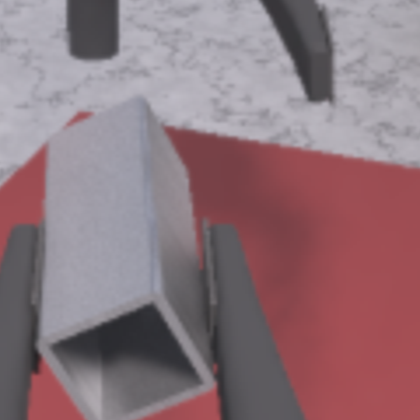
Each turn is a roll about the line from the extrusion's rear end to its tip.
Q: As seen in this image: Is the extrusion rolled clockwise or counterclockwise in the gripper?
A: counterclockwise

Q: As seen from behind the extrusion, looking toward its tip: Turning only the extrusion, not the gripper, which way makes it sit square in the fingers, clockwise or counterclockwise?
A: clockwise
